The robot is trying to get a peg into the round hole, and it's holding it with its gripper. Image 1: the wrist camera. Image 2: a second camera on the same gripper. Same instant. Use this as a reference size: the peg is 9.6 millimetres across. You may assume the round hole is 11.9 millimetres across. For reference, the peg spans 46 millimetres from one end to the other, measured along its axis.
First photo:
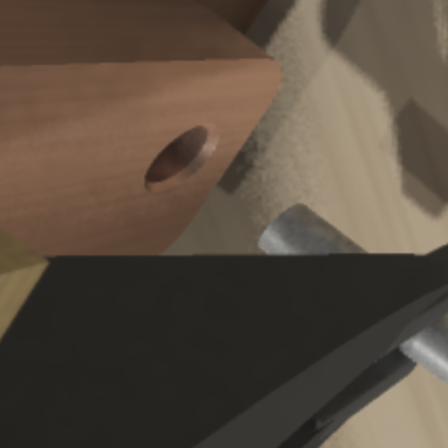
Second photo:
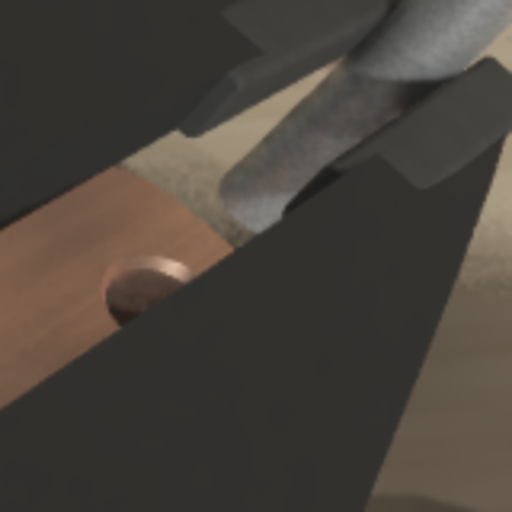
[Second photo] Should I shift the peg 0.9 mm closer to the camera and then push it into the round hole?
Yes. It's already straight, so go ahead.
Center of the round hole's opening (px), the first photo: [182, 158]
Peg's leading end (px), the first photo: [281, 224]
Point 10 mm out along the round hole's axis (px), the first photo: [238, 199]
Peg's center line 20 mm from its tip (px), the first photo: [386, 303]
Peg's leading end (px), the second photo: [259, 203]
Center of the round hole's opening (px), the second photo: [165, 303]
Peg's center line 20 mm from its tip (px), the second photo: [378, 89]
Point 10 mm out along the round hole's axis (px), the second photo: [219, 249]
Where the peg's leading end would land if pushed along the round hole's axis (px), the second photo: [167, 297]
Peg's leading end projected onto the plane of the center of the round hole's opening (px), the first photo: [188, 155]
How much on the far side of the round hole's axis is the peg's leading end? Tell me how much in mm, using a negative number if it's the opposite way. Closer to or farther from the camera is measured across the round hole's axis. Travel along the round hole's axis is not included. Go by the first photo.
0.5
